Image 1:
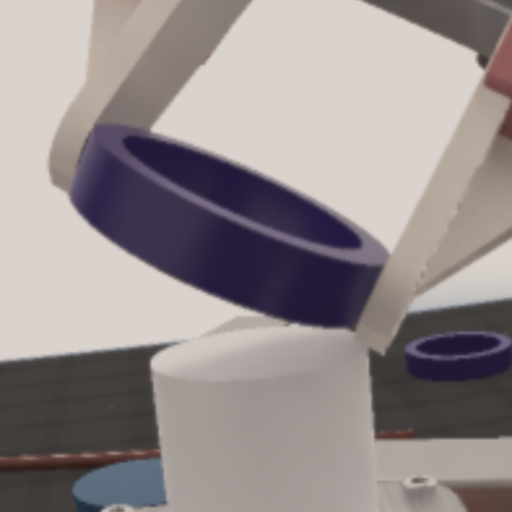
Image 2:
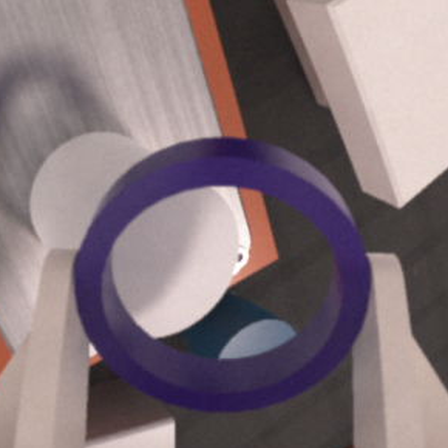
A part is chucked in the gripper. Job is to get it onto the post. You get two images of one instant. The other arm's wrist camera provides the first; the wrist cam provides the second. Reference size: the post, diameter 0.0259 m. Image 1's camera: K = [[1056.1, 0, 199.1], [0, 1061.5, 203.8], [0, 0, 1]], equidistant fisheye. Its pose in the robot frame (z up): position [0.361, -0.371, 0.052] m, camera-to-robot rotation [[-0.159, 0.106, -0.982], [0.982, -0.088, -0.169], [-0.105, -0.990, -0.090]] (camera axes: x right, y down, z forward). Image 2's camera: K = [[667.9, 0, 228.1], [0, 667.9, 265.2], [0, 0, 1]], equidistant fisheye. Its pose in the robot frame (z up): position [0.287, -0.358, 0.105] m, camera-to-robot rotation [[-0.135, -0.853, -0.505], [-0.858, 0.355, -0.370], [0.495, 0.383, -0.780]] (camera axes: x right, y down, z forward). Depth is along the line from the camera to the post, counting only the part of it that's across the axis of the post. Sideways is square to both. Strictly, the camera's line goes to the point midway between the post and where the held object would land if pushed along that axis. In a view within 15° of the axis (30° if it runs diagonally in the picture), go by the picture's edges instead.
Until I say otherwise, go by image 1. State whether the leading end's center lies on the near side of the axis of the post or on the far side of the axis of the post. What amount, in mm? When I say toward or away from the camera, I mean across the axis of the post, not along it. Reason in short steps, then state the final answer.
Image 1: leading end at [216, 252], post at [258, 351]
Image 2: leading end at [222, 268], post at [164, 261]
Let g be the gap along the axis, d the offset away from image 1's camera, and s the offset to the right in image 1
s ≈ -3.7 mm
In image 1 it looks 11.7 mm out along the axis: 0.97 g + 0.23 d = 11.7
In image 2 it looks 6.4 mm out along the axis: 0.56 g + 0.76 d - 0.32 s = 6.4
Solving: g = 12.6 mm, d = -2.5 mm
Answer: 2.5 mm to the near side
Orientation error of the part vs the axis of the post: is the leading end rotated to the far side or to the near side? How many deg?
7° to the far side
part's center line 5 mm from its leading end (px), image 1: [234, 212]
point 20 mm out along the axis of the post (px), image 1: [241, 182]
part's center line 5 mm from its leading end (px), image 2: [222, 288]
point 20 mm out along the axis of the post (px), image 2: [231, 321]
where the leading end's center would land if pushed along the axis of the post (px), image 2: [180, 235]
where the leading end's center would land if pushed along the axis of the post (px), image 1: [227, 359]
